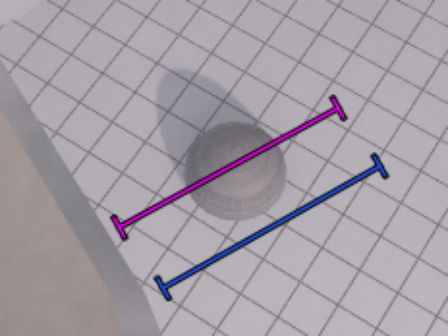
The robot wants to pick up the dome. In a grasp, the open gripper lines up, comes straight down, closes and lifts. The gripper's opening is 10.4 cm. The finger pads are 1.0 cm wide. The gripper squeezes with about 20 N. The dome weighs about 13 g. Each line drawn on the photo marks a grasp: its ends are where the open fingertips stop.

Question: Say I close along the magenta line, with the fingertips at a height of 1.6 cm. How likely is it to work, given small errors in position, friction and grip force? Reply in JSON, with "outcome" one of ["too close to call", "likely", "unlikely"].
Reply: {"outcome": "unlikely"}
